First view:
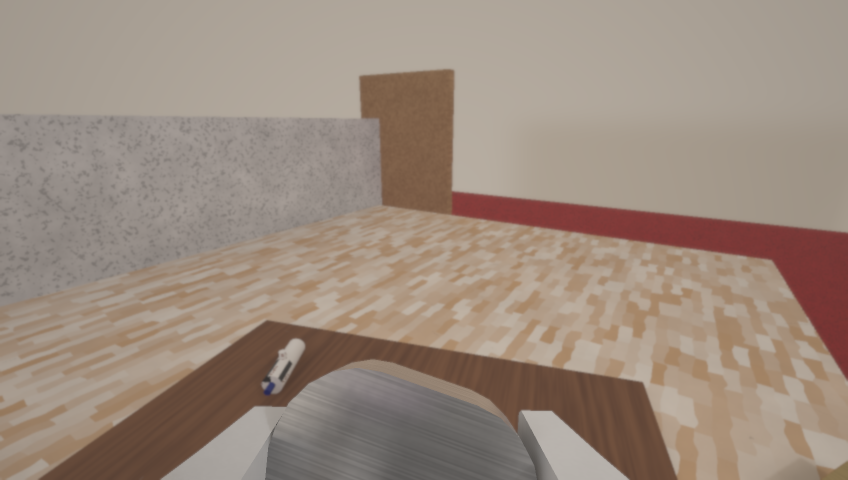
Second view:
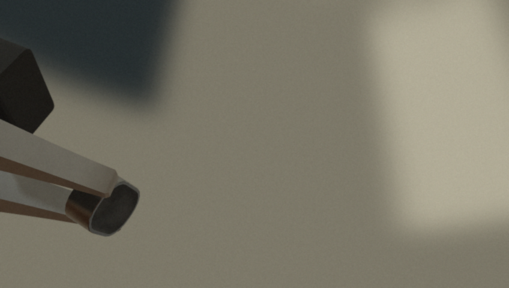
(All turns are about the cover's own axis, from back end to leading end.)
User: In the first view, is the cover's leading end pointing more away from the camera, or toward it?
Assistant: away
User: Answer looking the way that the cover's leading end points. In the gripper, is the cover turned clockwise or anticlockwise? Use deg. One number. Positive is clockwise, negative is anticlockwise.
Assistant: 16.7
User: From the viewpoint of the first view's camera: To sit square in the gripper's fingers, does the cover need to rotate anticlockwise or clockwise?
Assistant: anticlockwise
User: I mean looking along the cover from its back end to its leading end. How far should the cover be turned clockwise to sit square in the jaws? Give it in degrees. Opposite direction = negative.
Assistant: -16.7
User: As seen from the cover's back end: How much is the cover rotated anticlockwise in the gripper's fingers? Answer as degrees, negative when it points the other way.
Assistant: -16.7
